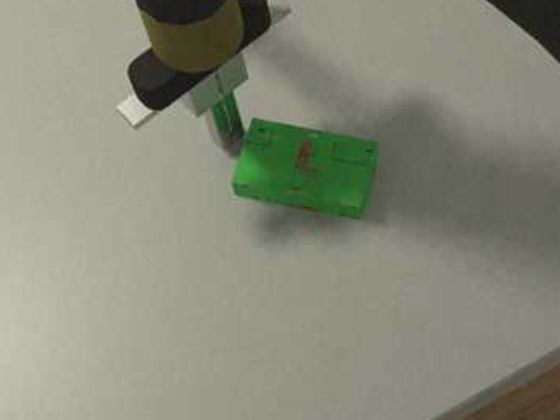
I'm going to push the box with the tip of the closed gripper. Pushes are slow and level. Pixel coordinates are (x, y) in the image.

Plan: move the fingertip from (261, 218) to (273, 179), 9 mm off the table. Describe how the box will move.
It slides, and turns clockwise by about 20° (seen from above).
